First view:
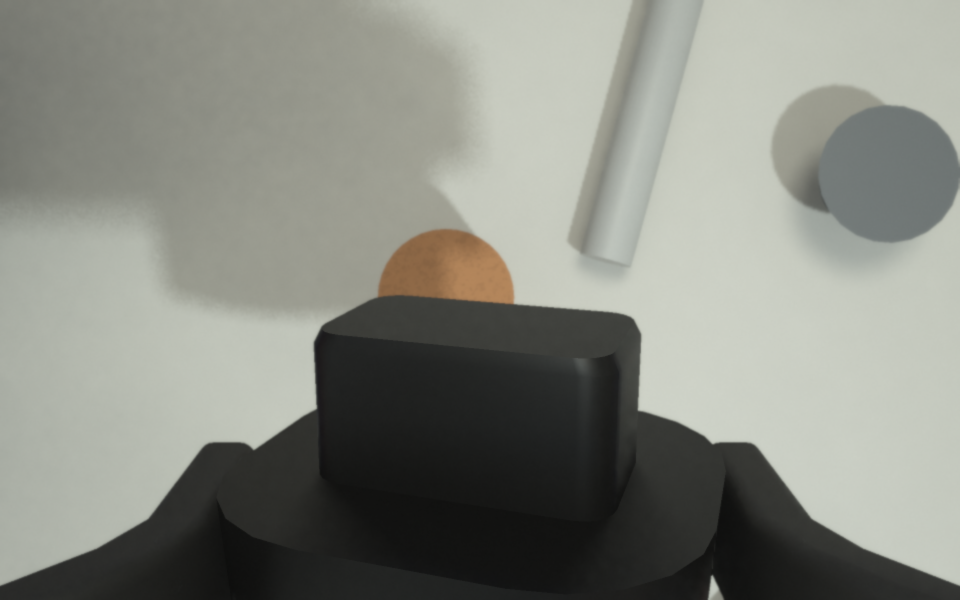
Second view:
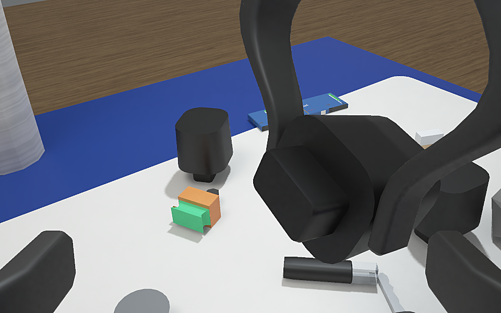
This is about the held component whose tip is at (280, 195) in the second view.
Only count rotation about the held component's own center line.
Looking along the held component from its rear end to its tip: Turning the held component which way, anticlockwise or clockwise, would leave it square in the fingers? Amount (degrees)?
19 degrees clockwise
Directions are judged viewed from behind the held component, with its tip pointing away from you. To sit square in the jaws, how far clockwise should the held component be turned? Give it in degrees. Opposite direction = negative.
19
